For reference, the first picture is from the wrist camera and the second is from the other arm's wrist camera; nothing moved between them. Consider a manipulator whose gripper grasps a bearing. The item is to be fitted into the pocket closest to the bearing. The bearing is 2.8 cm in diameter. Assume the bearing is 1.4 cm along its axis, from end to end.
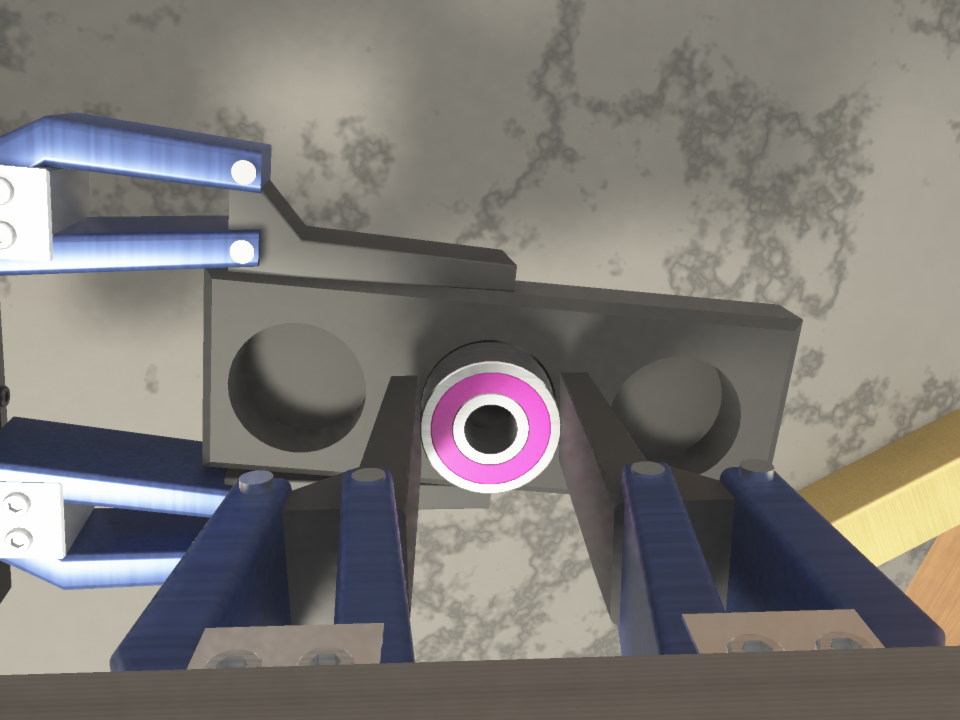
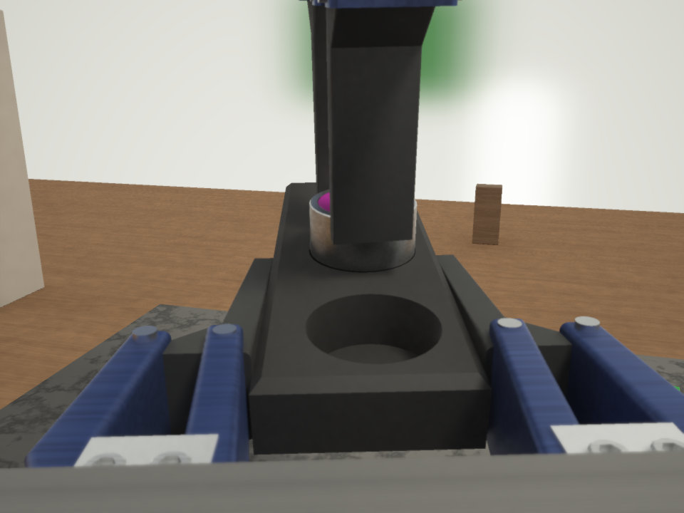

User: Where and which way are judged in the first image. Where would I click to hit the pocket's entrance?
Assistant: (488, 405)
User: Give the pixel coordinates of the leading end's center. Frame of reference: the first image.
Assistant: (487, 405)
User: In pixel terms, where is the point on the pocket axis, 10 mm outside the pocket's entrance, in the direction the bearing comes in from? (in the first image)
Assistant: (491, 422)
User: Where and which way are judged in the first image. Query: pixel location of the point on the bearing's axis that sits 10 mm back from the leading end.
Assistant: (490, 423)
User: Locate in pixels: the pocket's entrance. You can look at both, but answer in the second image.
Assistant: (362, 249)
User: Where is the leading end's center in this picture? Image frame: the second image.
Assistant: (362, 249)
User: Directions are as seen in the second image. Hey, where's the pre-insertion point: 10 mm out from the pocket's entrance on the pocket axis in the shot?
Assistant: (362, 214)
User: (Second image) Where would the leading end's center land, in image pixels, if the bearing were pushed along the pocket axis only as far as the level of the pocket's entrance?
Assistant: (362, 249)
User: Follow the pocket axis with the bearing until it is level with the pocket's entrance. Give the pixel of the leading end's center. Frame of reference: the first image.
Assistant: (487, 405)
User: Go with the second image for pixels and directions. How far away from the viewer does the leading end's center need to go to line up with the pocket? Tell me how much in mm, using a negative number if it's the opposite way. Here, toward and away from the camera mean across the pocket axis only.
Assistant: +0.2
